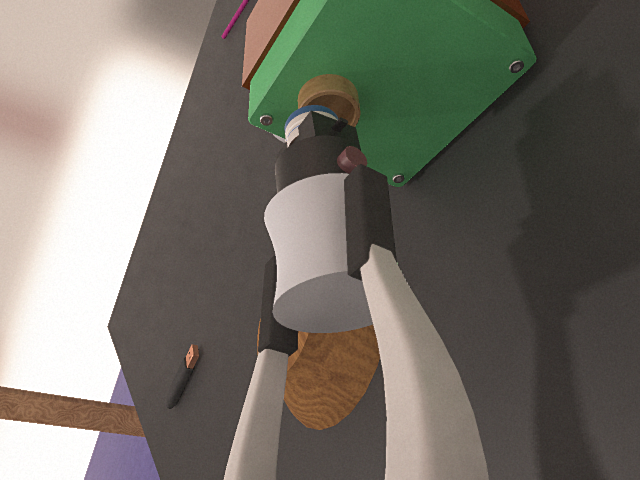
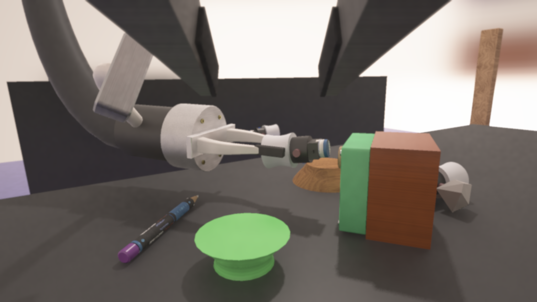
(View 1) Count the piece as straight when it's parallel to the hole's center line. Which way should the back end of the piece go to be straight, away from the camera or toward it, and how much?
Toward the camera, 5 degrees.
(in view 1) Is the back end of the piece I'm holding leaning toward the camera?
No.
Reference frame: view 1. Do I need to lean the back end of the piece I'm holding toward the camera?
Yes.
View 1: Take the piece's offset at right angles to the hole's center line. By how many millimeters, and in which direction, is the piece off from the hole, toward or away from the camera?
5.6 mm toward the camera
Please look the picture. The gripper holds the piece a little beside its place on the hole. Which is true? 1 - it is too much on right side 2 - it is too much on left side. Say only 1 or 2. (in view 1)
2
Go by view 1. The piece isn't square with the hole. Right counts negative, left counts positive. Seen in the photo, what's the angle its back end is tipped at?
-5°
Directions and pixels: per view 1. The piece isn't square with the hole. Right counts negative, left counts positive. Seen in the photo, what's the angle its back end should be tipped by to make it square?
5°
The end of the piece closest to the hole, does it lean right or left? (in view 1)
It leans left.
